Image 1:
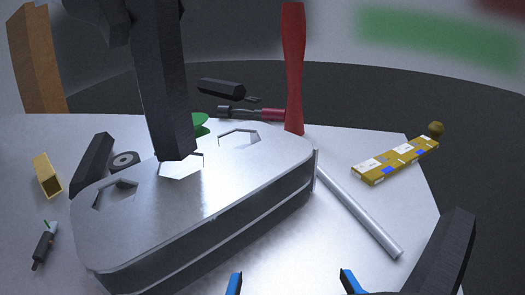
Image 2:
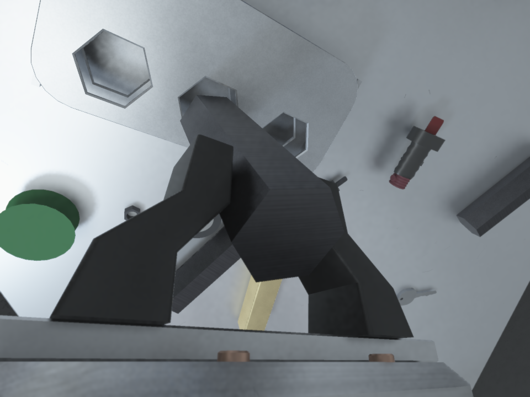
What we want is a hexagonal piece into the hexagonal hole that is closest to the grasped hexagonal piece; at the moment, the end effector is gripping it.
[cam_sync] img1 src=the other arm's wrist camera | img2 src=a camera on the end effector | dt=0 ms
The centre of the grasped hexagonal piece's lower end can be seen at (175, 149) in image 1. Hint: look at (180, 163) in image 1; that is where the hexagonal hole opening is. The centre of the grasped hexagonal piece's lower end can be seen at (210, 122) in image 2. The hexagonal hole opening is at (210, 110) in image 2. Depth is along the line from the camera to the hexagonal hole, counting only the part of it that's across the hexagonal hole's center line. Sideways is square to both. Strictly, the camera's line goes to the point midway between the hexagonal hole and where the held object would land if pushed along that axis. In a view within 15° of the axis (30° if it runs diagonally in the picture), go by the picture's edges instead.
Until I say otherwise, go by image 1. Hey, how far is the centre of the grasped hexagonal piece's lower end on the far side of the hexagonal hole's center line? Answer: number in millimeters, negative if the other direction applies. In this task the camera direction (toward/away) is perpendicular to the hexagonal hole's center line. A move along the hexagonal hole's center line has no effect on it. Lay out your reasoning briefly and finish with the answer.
Image 1: tip at (175, 149), hexagonal hole at (180, 163)
Image 2: tip at (210, 122), hexagonal hole at (210, 110)
Let g be the gap along the axis, d the offset away from image 1's camera, and s the offset to the right in image 1
s ≈ -1.2 mm
In image 1 it looks 9.0 mm out along the axis: 0.86 g + 0.5 d = 9.0
In image 2 it looks -2.5 mm across the axis (right is positive): -0.93 d - 0.38 s = -2.5
Solving: g = 8.6 mm, d = 3.2 mm
So: 3.2

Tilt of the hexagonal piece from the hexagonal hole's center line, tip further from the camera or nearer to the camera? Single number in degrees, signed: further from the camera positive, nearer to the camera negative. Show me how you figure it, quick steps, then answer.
If it were straight, the hexagonal piece would be seen about 63° from end-on
It's seen about 59° from end-on
Its back end leans 63 - 59 = 4° nearer to the camera, so its tip points further from the camera
So: 4

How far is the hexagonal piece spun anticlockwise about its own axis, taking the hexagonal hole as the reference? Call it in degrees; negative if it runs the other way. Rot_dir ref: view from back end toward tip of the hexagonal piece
19
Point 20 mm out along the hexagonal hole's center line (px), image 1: (173, 133)
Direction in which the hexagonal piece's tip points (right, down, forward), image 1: [0.02, 0.84, 0.54]
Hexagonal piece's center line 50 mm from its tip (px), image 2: (237, 160)
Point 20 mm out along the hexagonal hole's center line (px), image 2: (216, 123)
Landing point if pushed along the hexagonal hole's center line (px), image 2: (207, 116)
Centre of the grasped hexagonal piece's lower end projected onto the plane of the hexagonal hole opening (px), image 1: (178, 161)

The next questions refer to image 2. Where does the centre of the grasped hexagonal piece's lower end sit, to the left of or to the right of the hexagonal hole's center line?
Left

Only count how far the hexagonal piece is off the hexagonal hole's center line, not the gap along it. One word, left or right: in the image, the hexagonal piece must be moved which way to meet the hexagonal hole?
right

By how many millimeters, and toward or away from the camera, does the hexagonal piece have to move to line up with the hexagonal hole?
2.4 mm toward the camera.
